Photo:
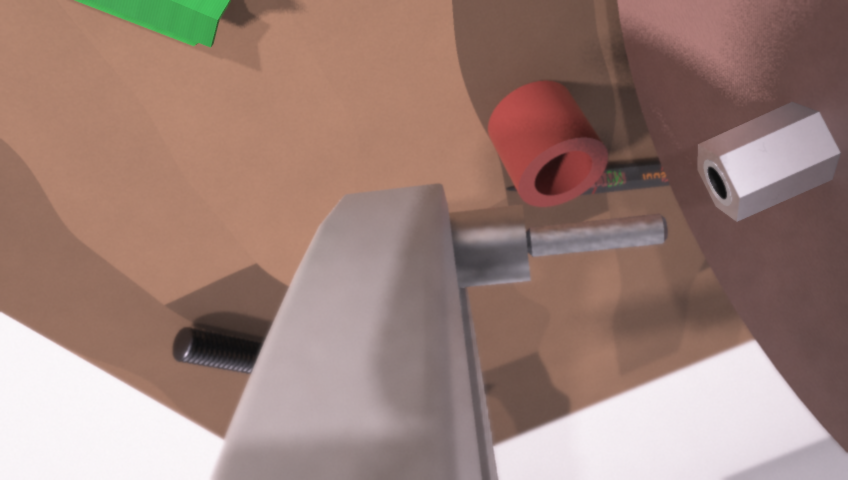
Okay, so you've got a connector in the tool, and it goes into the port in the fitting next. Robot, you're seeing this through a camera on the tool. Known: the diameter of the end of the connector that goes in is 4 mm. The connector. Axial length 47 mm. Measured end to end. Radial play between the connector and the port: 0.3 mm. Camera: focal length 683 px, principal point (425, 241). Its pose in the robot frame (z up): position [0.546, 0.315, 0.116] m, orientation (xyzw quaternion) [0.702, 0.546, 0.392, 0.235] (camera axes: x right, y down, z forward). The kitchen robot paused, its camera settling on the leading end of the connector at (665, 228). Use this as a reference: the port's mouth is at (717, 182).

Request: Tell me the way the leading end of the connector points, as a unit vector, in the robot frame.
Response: [-0.08, 0.95, 0.29]
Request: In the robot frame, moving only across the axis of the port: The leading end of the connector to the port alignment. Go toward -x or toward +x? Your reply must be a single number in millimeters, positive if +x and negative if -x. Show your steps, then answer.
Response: Move toward the bottom of the picture ≈ -2.6 mm, along [0.48, 0.11, 0.87]
Move away from the viewer ≈ -1.2 mm, along [0.85, 0.19, -0.49]
x: -2.6 × 0.48 + -1.2 × 0.85 = -2.3 mm
Answer: -2.3
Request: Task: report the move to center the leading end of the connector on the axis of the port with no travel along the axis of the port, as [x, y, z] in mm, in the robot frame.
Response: [-2.2, -0.5, -1.7]
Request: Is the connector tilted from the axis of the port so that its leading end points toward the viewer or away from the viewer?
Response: toward
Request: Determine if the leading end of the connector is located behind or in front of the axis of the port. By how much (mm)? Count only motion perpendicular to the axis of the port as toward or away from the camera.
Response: behind, 1.2 mm
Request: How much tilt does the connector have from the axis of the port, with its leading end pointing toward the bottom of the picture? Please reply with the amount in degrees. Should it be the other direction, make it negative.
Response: 19
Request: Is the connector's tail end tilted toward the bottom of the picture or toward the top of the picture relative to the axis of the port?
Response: up
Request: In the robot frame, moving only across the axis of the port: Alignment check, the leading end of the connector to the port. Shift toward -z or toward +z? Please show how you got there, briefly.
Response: Move toward the bottom of the picture ≈ -2.6 mm, along [0.48, 0.11, 0.87]
Move away from the viewer ≈ -1.2 mm, along [0.85, 0.19, -0.49]
z: -2.6 × 0.87 + -1.2 × -0.49 = -1.7 mm
Answer: -z
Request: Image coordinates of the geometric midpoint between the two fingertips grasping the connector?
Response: (407, 227)
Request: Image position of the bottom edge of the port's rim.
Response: (725, 199)
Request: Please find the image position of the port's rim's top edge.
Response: (709, 166)
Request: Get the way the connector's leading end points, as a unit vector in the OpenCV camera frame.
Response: [0.98, -0.10, -0.15]
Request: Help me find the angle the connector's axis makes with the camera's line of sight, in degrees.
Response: 79°
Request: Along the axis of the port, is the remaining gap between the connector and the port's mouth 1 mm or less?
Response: no
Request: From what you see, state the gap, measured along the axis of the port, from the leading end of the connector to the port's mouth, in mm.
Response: 8.1 mm
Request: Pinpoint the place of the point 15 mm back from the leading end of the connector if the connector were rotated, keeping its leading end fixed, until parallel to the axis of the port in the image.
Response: (559, 275)
